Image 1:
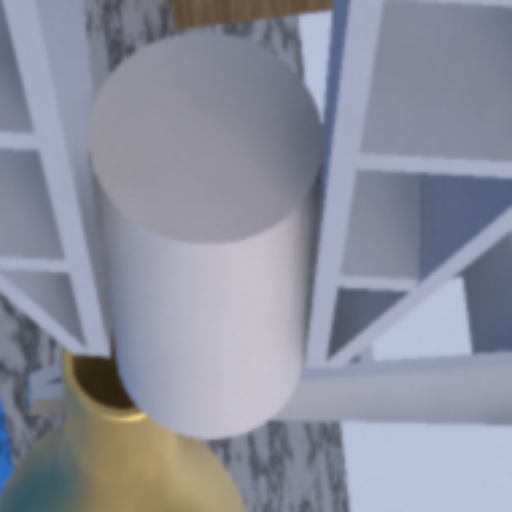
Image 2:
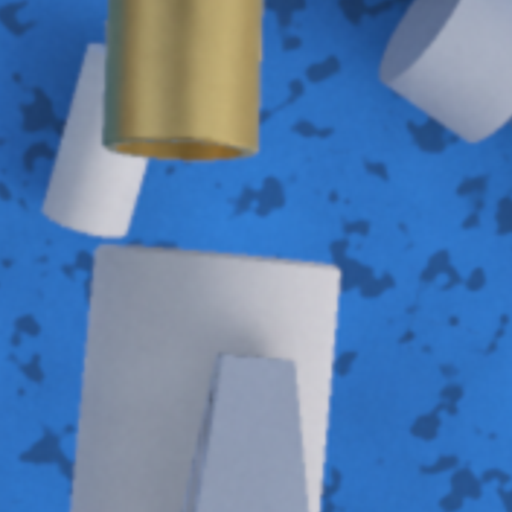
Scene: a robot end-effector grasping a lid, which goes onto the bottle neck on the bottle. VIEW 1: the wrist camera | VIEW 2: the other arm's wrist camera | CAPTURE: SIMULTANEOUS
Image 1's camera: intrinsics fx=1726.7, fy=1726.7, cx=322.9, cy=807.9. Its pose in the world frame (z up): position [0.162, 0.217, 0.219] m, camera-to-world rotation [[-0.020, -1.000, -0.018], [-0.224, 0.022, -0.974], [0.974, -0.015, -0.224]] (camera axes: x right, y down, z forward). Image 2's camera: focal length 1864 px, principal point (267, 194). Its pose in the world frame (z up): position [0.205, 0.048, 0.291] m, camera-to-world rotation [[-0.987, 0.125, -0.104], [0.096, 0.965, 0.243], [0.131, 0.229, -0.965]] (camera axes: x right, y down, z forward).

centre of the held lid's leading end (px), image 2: (218, 256)
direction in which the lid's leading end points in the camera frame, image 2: [0.09, -0.99, 0.06]
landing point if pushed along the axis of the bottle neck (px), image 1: (205, 388)
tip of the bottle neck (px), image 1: (121, 362)
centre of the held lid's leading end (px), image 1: (210, 353)
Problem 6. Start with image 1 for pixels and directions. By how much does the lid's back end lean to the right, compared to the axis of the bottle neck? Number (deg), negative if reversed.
-3
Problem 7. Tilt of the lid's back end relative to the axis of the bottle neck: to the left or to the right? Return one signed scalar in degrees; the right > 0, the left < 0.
-3
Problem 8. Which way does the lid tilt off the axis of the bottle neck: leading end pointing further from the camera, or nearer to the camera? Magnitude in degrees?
3° nearer
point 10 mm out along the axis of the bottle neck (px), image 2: (174, 301)
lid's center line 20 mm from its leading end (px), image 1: (207, 223)
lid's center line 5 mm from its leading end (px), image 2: (210, 336)
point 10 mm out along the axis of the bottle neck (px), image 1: (121, 312)
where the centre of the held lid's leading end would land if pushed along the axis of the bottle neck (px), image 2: (222, 137)
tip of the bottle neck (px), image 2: (179, 150)
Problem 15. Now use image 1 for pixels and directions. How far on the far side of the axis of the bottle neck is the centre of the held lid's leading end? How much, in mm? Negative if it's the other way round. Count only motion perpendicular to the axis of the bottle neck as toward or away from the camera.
-2
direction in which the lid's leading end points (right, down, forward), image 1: [-0.06, 0.20, 0.98]
